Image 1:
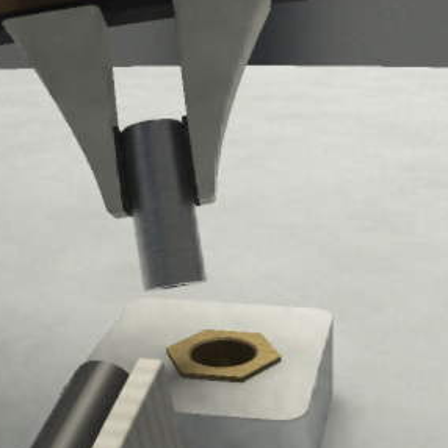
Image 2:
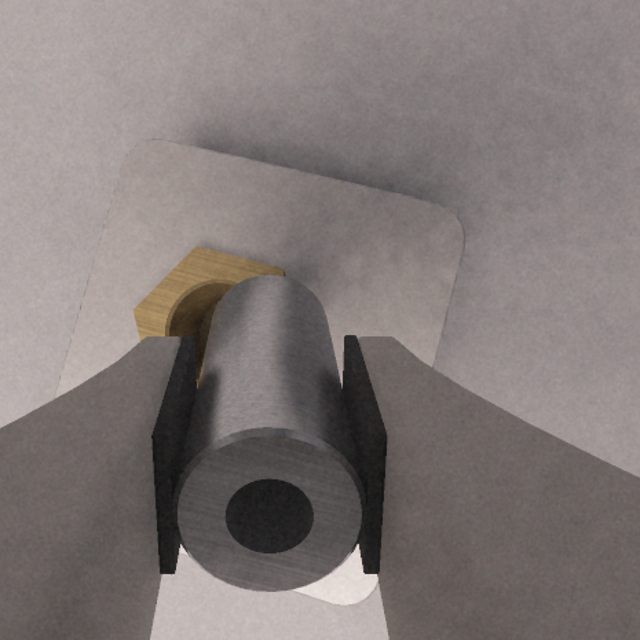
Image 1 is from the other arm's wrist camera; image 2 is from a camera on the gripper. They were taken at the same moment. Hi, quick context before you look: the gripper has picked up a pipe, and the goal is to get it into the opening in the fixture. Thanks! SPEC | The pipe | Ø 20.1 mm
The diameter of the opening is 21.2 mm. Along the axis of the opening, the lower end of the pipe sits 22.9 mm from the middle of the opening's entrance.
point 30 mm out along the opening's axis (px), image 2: (179, 328)
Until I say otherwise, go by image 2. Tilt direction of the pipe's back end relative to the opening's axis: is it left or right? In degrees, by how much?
right, 7°
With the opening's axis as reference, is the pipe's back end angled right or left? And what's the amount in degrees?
right, 7°
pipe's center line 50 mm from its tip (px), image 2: (269, 513)
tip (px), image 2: (269, 330)
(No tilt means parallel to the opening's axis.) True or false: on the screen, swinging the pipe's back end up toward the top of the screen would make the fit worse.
False
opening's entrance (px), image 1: (223, 351)
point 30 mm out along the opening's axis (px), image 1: (219, 263)
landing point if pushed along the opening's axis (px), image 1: (179, 353)
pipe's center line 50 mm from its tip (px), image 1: (152, 128)
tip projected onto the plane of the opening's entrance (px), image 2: (285, 334)
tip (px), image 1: (175, 286)
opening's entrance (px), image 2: (217, 333)
